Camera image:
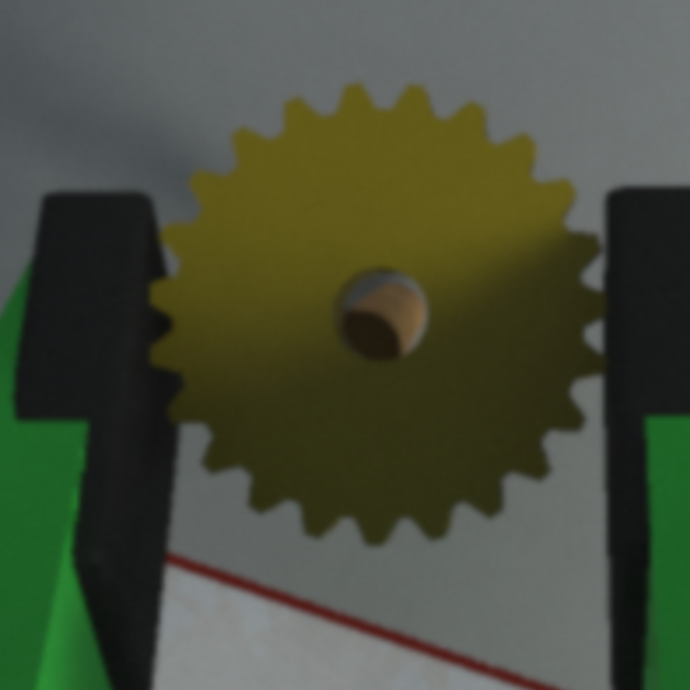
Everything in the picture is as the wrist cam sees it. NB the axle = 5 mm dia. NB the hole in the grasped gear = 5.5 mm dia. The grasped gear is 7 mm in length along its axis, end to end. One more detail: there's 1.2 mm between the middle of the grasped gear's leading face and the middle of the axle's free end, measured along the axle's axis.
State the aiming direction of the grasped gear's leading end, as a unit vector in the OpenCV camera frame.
[-0.02, 0.02, 1.00]

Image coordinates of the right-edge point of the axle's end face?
(401, 349)

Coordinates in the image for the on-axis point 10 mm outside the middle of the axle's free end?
(351, 359)

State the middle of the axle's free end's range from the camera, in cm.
14.7 cm

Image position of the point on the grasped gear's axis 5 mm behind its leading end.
(382, 315)

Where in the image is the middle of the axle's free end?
(360, 350)

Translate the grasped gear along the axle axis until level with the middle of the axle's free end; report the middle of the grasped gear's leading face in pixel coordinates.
(388, 317)

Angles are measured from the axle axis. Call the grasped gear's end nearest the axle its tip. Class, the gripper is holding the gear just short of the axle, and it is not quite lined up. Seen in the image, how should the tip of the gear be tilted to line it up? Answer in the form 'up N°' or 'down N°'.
up 4°

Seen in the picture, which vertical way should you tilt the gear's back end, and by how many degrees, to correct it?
Down, 4°

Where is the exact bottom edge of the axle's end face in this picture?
(360, 390)

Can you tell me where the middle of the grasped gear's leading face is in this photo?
(387, 318)

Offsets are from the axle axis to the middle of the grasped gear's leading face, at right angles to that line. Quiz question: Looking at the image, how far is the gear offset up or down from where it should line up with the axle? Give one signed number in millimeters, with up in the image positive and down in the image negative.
+2.0 mm
